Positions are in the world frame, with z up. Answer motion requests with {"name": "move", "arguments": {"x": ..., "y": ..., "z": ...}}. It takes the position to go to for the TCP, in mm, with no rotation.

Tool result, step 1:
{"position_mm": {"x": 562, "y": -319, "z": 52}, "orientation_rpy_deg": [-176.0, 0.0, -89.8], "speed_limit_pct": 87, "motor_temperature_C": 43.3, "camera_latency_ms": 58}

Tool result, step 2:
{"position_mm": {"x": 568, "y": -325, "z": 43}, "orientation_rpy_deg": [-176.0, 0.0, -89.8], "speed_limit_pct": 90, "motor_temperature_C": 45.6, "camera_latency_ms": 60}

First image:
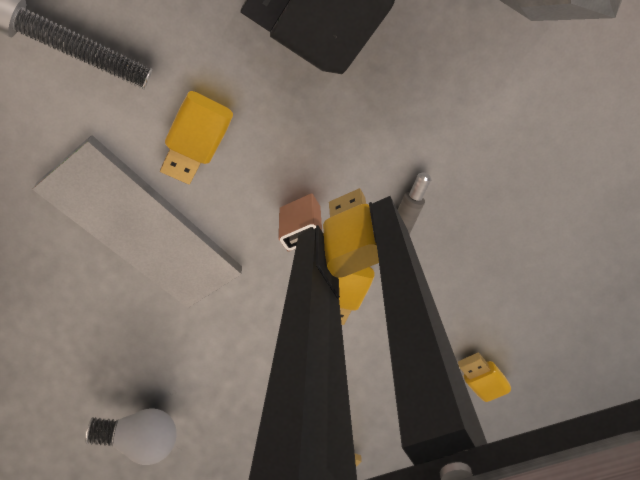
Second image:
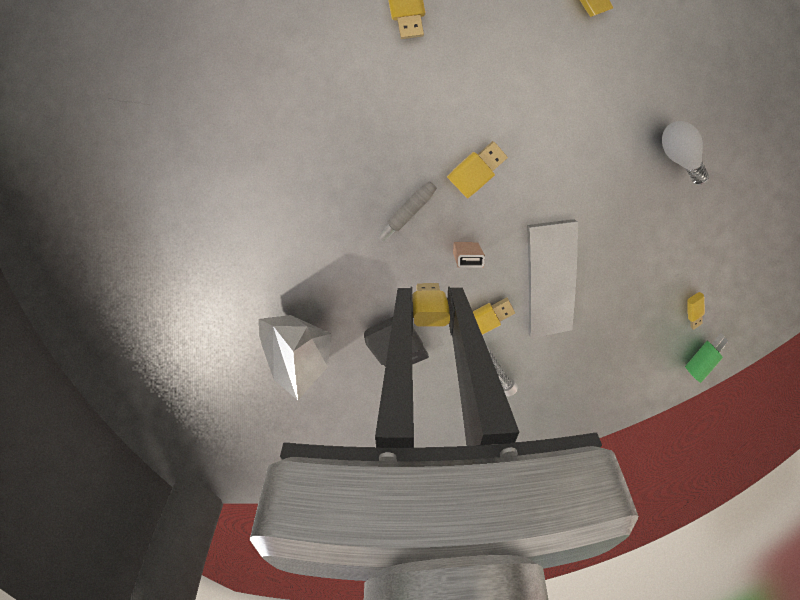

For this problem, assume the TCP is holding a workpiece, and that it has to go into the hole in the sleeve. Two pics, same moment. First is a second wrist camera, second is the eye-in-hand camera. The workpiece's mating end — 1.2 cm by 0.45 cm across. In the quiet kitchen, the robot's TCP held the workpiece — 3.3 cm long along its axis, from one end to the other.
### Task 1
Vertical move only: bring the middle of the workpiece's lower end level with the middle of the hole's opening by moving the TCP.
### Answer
{"name": "move", "arguments": {"x": 568, "y": -325, "z": 36}}

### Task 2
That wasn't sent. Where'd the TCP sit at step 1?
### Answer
{"x": 562, "y": -319, "z": 52}

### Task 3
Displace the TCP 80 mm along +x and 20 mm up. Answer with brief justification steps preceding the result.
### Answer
Now at {"x": 568, "y": -325, "z": 43}
Move by {"x": 80, "y": 0, "z": 20}
x: 568 + 80 = 648
y: -325 + 0 = -325
z: 43 + 20 = 63
So: {"name": "move", "arguments": {"x": 648, "y": -325, "z": 63}}
